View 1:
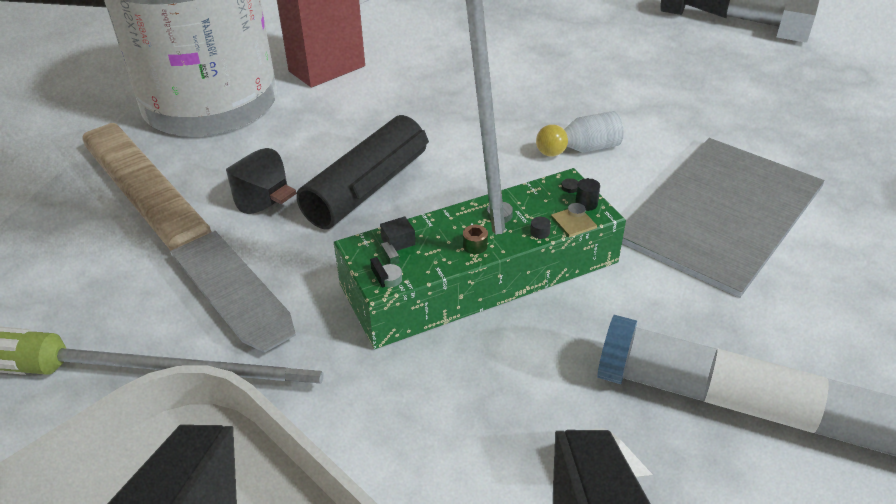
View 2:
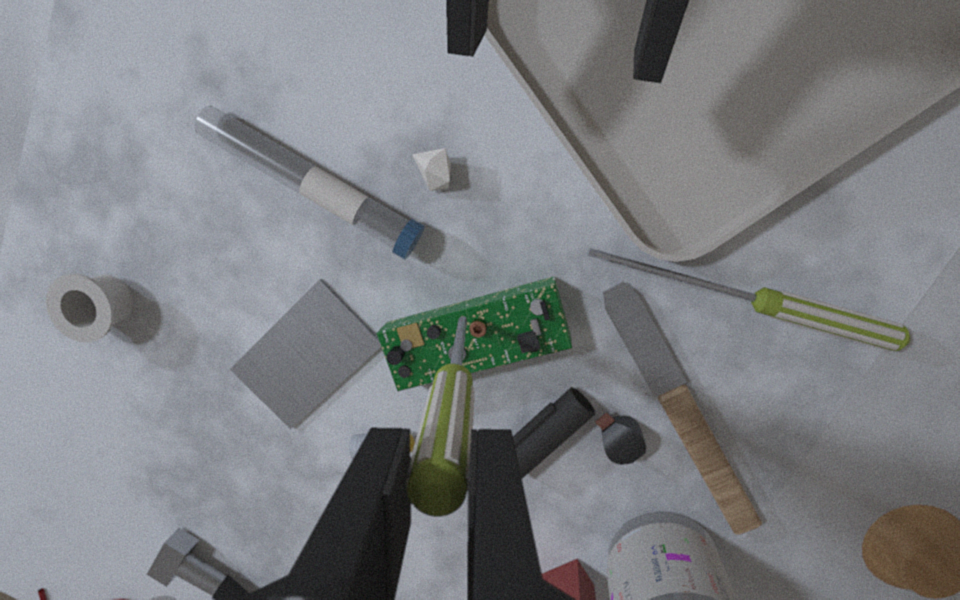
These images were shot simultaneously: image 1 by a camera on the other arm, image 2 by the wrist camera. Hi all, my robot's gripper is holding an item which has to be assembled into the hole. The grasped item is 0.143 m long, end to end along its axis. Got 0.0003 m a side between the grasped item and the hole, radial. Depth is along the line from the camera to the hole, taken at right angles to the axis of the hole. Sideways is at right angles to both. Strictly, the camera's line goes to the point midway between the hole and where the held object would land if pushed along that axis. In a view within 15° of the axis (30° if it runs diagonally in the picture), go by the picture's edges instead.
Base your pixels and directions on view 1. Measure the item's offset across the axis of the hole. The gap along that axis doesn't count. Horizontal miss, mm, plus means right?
6.8 mm
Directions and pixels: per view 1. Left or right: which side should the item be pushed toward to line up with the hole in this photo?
left
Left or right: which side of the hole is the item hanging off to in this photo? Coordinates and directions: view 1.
right
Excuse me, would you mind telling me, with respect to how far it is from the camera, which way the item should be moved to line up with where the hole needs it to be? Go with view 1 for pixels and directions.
Farther from the camera
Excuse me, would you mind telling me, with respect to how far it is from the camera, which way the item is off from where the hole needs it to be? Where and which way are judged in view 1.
Too near the camera
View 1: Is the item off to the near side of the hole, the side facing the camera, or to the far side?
near
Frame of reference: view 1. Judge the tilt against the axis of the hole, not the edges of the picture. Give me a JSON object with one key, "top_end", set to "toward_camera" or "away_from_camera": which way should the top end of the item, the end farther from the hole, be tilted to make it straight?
{"top_end": "away_from_camera"}
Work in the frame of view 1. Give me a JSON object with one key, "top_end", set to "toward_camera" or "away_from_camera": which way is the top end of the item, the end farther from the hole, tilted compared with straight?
{"top_end": "toward_camera"}
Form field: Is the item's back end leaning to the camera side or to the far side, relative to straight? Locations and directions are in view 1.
The back end leans 4° to the camera side.
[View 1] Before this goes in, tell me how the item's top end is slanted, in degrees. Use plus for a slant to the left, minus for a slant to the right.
+6°
